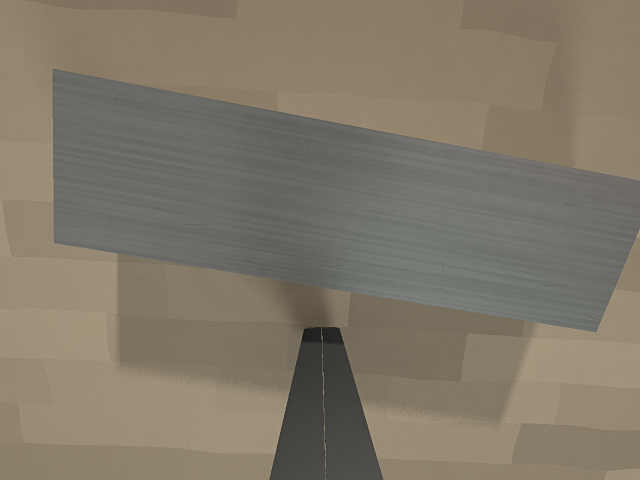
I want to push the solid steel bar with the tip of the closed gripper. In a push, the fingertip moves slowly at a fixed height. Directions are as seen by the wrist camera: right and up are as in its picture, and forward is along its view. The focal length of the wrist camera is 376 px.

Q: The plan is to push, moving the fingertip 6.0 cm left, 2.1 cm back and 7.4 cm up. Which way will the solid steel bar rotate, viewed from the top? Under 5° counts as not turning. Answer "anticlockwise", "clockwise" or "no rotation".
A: clockwise
